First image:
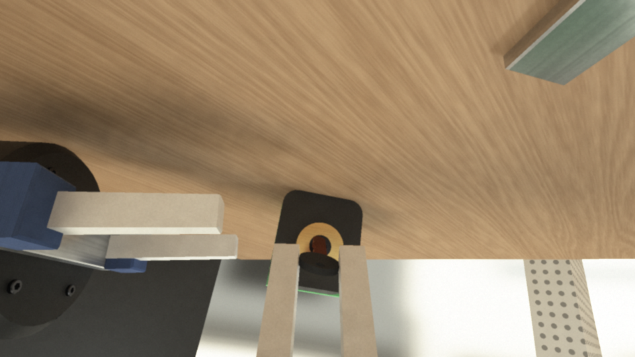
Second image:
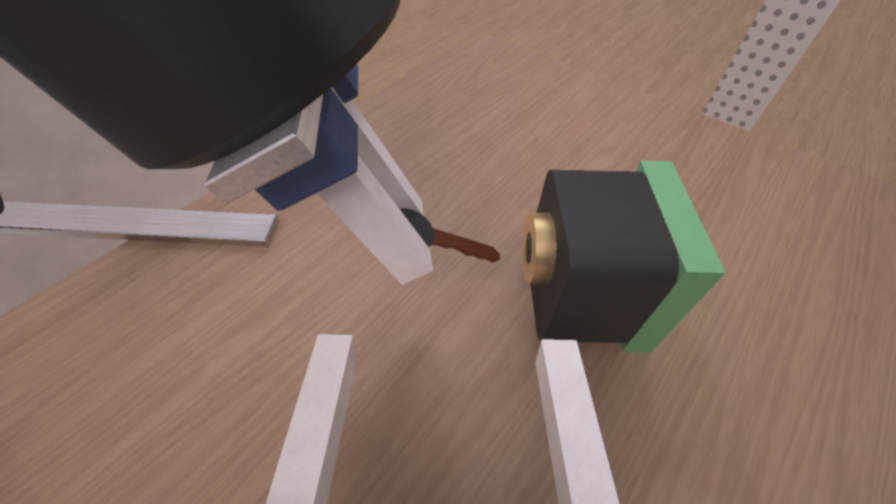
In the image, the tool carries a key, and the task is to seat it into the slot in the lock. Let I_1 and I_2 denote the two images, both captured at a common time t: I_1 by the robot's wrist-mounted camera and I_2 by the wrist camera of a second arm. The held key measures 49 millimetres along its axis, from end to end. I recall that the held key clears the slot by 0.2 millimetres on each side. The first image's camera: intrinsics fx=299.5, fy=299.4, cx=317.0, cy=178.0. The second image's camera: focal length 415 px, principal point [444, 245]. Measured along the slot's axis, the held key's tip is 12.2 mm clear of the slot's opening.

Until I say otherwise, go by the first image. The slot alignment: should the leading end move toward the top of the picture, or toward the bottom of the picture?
down
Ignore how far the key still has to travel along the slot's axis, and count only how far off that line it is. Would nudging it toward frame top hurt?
Yes
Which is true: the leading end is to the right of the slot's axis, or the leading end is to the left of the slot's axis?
left
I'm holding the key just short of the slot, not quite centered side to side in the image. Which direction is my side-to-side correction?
Rightward.
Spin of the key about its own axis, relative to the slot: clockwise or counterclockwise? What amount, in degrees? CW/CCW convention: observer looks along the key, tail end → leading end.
clockwise, 2 degrees
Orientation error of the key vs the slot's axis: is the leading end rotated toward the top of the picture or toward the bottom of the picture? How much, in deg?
up, 27 degrees
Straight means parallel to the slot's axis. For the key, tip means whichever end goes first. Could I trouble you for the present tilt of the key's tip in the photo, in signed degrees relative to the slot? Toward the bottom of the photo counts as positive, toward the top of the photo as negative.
-27°
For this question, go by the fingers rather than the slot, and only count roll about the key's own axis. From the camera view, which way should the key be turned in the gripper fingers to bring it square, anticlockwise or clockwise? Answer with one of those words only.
anticlockwise
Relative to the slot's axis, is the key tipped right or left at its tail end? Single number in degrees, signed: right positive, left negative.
-8
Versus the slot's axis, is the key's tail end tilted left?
yes
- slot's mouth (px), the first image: [320, 246]
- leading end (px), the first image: [318, 237]
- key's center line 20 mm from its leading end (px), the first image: [318, 248]
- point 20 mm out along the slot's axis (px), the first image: [326, 239]
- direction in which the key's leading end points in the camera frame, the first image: [-0.01, -0.08, 1.00]
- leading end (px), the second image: [498, 257]
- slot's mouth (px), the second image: [528, 248]
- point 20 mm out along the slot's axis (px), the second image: [479, 246]
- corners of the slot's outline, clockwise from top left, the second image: [528, 238], [530, 254], [529, 257], [527, 242]
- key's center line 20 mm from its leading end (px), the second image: [456, 244]
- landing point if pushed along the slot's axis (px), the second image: [528, 258]
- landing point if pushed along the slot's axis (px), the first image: [314, 241]
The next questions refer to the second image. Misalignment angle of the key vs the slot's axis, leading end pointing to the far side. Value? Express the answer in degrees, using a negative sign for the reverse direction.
25
